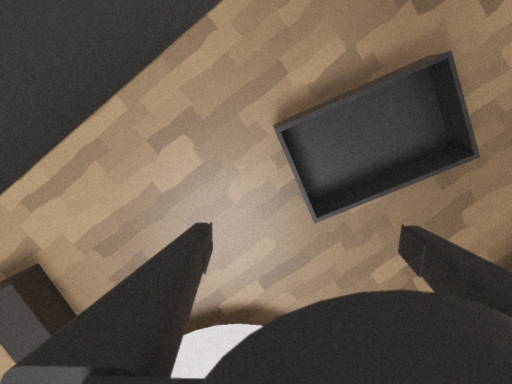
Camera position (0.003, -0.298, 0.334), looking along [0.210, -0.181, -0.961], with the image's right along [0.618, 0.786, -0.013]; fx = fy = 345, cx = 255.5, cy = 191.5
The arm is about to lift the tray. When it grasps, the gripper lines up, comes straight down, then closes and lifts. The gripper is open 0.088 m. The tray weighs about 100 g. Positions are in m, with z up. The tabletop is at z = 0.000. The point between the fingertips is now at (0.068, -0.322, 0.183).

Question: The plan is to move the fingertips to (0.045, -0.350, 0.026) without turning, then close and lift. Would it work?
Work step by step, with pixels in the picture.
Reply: Open fingertips: (195, 166) and (292, 167)
Their height above the table: 0.026 m
Way in: a finger hits the tray at (294, 165).
Answer: No

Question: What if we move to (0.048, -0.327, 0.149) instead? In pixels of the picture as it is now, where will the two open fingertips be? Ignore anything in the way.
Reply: (191, 191) and (349, 193)

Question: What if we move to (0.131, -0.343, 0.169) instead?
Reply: (259, 328) and (416, 331)

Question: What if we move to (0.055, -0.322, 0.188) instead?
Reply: (193, 219) and (388, 222)

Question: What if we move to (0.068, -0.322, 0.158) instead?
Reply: (218, 217) and (381, 219)

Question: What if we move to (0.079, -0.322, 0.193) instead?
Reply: (225, 262) and (421, 265)

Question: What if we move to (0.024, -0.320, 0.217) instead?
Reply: (123, 180) and (373, 183)

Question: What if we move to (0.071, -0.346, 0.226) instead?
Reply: (151, 324) and (390, 328)

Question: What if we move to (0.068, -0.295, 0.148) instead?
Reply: (257, 183) and (416, 185)
